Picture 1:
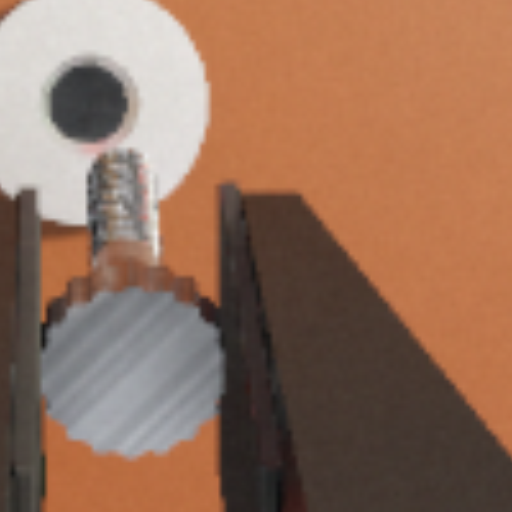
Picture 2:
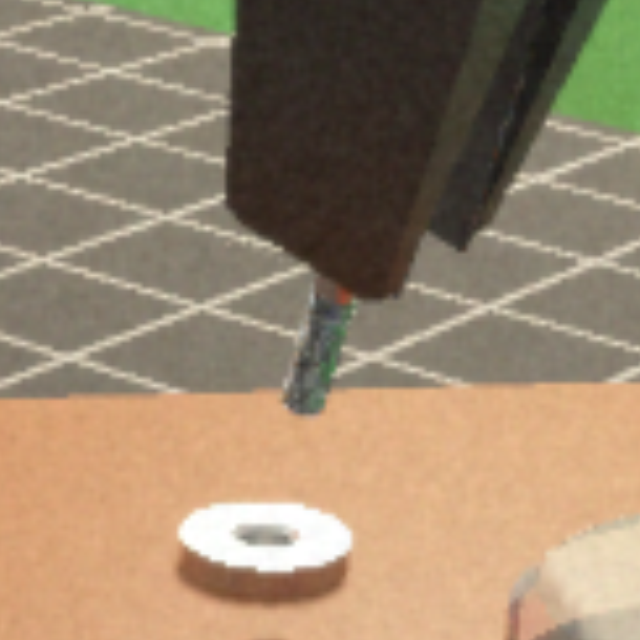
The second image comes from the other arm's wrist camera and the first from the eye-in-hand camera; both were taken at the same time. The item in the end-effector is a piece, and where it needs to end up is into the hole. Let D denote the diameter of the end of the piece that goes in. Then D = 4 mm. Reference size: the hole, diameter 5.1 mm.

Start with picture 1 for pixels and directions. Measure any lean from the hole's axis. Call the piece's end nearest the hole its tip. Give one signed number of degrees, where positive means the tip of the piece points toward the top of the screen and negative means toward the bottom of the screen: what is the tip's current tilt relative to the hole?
19
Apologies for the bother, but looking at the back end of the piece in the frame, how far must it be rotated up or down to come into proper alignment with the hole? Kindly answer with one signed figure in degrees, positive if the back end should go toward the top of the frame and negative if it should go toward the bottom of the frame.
+19°
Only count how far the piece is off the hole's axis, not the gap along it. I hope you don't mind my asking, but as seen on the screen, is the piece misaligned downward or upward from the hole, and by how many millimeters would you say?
Downward, 3 mm
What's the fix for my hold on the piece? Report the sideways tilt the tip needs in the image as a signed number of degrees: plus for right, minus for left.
-8°
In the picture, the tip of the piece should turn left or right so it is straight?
left
